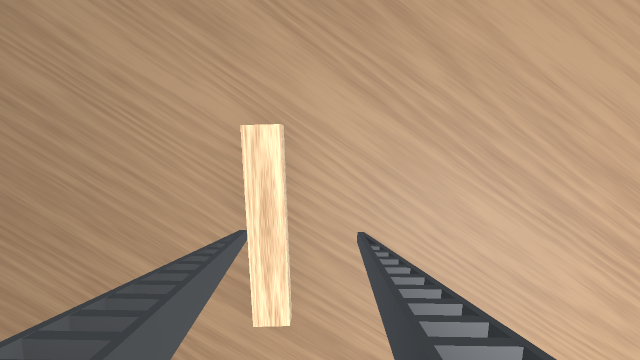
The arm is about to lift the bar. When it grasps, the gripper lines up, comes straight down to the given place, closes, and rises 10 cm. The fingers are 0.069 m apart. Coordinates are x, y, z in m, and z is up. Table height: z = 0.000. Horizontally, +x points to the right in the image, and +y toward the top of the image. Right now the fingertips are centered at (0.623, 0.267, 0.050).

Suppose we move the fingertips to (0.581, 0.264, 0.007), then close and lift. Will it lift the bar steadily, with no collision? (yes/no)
yes

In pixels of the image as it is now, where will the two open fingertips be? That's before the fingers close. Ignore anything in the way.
(209, 219) and (297, 221)

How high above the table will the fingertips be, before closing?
0.007 m
